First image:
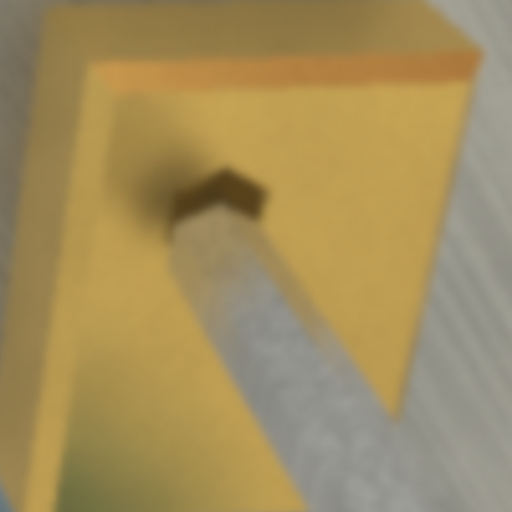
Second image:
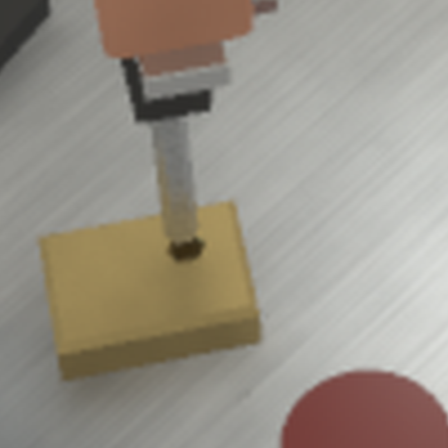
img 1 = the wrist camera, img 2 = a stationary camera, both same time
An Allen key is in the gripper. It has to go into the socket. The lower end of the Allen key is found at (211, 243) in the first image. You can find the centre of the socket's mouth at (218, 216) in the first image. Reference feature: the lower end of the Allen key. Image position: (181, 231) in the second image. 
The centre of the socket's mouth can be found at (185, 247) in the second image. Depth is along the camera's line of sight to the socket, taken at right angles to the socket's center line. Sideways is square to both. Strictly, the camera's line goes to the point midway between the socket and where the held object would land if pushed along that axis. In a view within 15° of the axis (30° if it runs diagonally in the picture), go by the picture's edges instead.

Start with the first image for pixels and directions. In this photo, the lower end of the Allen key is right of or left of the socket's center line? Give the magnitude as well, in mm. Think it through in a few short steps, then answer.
Leading end at (211, 243), socket at (218, 216)
Gap along the axis ≈ 3.5 mm
Pushed straight in, it lands at (195, 221)
Its miss has a component of 21.4 px left
Scale that way ≈ 12.89 px/mm
Offset = 21.4 / 12.89 = 1.7 mm
Answer: 1.7 mm left

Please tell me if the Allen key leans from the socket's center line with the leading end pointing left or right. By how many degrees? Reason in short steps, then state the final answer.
Leading end at (211, 243)
30 mm back along its center line: (359, 476)
If it were straight, that would be at (384, 475)
The difference has a component of 21.4 px left
At about 15.56 px/mm, that's 21.4 / 15.56 = 1.4 mm
Its rear end leans asin(1.4 / 30) = 3° that way, so its leading end points right
Answer: 3° right
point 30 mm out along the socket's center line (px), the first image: (388, 438)
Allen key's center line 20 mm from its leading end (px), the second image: (174, 173)
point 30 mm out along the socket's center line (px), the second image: (176, 165)
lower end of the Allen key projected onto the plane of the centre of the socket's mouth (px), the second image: (182, 241)
